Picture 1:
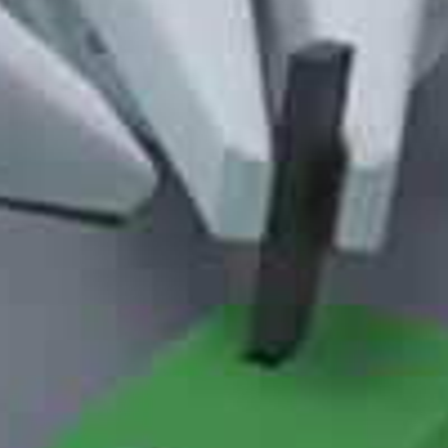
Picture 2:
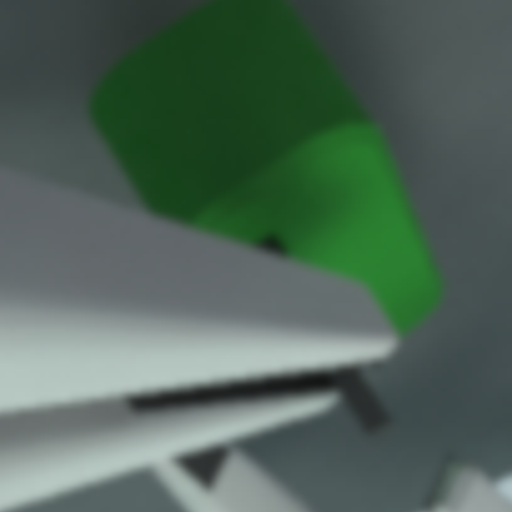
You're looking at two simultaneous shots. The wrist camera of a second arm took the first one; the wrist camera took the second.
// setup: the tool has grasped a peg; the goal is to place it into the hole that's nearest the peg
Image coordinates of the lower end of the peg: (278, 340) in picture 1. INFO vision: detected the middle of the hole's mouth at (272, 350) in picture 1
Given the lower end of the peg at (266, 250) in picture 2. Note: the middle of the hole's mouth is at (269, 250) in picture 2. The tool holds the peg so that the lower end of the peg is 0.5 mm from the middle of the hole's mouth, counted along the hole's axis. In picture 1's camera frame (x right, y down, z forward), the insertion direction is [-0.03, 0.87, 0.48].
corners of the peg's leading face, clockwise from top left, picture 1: (246, 346), (278, 324), (310, 333), (278, 356)
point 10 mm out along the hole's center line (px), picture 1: (285, 261)
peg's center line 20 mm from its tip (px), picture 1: (307, 155)
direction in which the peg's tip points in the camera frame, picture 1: [-0.04, 0.89, 0.45]
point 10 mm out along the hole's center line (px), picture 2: (306, 308)
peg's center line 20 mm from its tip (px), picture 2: (341, 367)
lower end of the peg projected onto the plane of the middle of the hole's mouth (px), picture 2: (265, 247)
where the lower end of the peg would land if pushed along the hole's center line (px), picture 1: (278, 344)

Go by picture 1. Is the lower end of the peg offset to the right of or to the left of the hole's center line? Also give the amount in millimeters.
0 mm

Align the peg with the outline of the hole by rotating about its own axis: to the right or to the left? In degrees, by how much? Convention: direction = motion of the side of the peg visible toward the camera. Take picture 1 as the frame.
Unclear from this view: probably between 10° left and 18° right. A closer look or another angle would help.

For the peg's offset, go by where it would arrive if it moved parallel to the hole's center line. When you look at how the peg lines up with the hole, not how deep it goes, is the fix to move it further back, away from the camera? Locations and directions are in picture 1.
No

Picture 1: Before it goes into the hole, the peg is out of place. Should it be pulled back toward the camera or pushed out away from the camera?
Pulled back

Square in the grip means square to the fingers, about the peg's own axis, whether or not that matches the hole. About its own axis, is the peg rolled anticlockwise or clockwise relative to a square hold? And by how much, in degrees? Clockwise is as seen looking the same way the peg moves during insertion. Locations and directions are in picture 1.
Hard to tell from this view: probably between 49° clockwise and 21° clockwise. I'd look again from closer, or from another side.

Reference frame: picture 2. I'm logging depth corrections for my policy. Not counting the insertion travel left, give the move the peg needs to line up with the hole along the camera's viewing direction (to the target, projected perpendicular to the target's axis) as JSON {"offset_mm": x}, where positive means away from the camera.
{"offset_mm": 2}

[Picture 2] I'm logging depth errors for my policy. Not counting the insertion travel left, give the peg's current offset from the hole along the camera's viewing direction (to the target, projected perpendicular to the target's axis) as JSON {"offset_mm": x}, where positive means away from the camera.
{"offset_mm": -2}

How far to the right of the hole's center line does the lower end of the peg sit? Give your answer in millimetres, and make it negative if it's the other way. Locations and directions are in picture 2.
0
